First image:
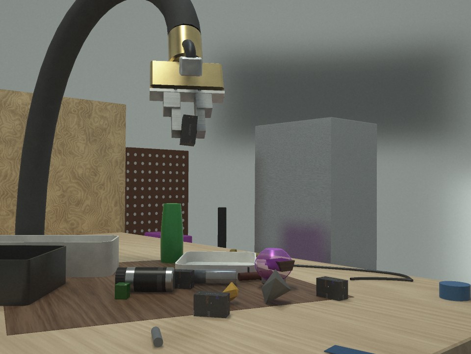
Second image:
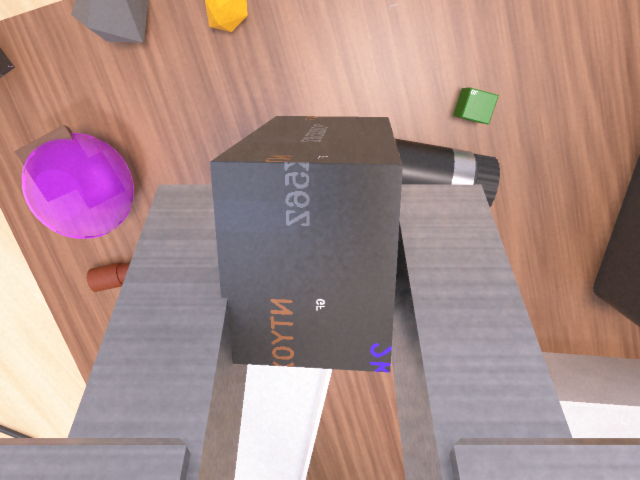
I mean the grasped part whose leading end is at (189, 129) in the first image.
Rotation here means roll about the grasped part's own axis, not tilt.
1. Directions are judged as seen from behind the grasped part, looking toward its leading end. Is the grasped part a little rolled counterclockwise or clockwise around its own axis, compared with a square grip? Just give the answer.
counterclockwise
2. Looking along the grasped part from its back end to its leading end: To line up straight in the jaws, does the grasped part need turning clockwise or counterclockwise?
clockwise
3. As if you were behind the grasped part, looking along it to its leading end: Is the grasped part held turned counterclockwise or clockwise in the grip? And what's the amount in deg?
counterclockwise, 5 degrees
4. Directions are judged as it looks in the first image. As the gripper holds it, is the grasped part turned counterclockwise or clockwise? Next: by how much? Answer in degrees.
clockwise, 5 degrees
